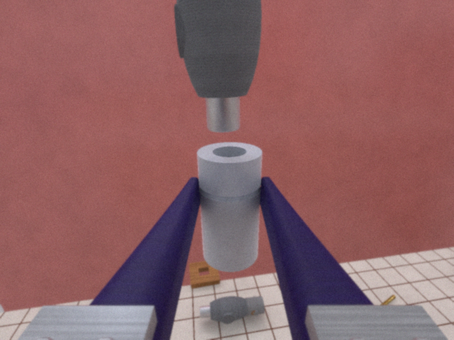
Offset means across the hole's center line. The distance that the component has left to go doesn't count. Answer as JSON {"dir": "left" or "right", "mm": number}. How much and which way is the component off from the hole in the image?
{"dir": "left", "mm": 2}
